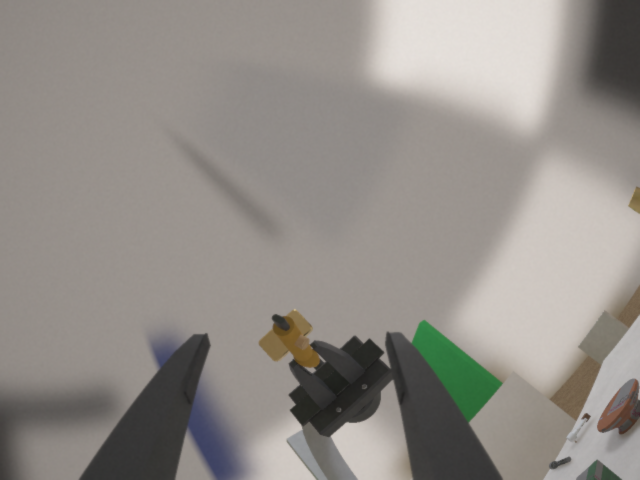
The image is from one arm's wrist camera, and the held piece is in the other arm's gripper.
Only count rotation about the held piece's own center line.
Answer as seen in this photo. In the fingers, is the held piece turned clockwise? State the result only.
No

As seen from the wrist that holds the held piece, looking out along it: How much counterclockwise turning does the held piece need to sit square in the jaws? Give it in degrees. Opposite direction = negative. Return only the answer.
20

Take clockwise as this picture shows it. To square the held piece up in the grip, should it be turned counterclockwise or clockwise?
Clockwise

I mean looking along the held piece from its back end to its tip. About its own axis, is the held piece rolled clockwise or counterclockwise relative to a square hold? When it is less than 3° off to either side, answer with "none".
Clockwise

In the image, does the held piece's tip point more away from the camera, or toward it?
Toward
